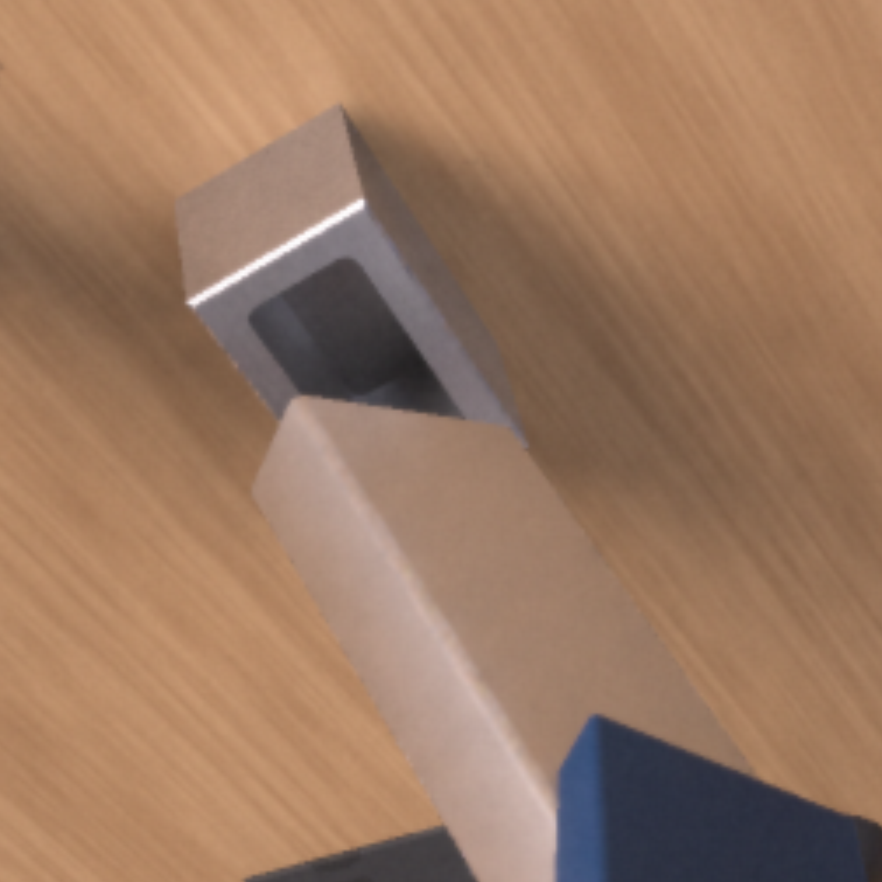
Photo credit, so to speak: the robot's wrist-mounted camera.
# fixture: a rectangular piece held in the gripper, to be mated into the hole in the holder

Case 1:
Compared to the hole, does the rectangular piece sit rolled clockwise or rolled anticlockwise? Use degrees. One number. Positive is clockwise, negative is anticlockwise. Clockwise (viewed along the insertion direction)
-36
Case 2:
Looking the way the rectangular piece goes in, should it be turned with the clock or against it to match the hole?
With it
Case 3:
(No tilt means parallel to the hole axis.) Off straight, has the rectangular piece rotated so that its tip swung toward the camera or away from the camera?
Toward the camera
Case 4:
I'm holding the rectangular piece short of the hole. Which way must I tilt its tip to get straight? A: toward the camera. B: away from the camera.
B
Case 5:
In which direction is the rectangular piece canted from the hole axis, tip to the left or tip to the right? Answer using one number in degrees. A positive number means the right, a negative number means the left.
-14
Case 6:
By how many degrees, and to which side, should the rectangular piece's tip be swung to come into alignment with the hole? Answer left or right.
14 degrees, right
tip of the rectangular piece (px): [384, 462]
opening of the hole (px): [365, 379]
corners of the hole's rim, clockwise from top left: [241, 314], [351, 251], [480, 440], [377, 498]
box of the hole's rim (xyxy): [241, 251, 480, 498]
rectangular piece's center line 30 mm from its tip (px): [530, 686]
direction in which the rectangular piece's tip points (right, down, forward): [-0.45, -0.68, 0.58]
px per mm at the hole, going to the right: 10.9
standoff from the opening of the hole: 14.1 mm
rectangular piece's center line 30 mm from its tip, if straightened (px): [431, 669]
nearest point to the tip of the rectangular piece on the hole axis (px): [383, 462]
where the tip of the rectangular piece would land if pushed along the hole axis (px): [366, 380]
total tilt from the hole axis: 17°
